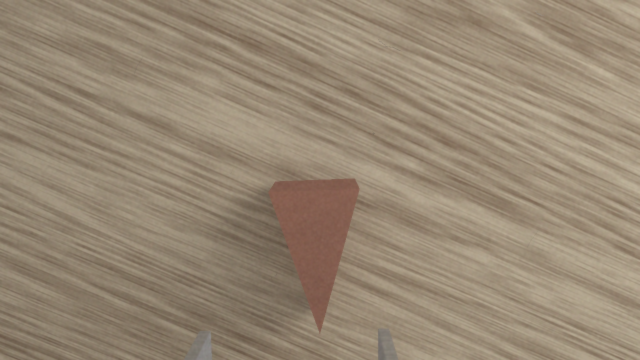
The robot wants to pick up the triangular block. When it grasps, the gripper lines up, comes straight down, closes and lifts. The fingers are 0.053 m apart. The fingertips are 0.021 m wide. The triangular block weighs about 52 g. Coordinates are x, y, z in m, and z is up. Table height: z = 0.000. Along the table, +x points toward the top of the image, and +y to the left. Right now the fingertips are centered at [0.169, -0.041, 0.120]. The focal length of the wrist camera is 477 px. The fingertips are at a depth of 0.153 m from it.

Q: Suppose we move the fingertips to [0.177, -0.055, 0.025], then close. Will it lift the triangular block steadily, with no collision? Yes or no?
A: Yes

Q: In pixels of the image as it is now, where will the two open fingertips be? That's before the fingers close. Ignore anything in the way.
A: [280, 250] and [383, 248]
